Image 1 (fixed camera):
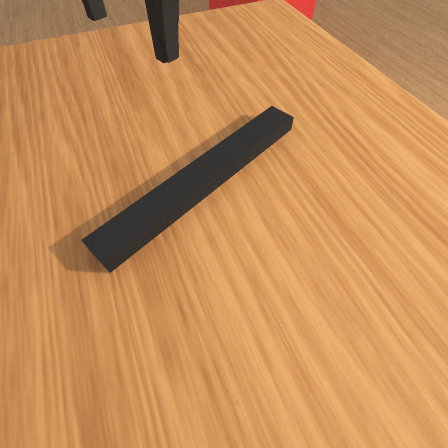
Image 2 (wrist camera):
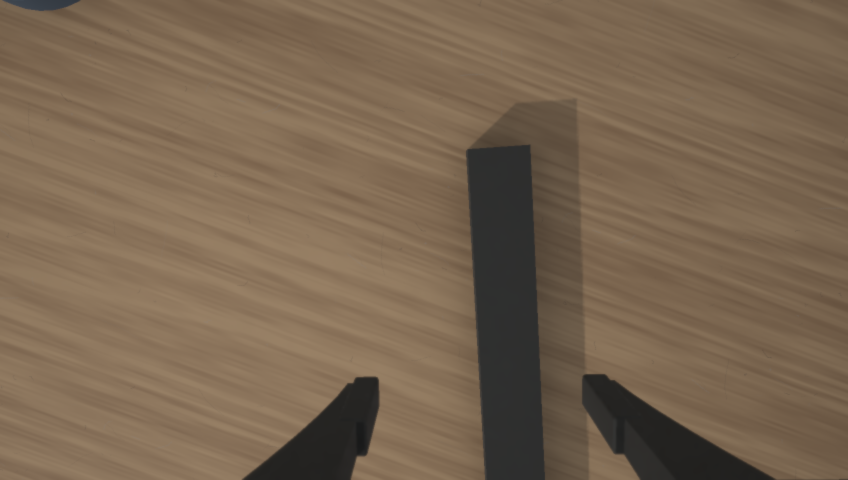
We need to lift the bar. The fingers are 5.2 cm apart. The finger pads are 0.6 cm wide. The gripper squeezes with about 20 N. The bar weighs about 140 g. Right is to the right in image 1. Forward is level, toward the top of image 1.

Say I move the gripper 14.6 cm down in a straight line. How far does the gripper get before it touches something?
All the way
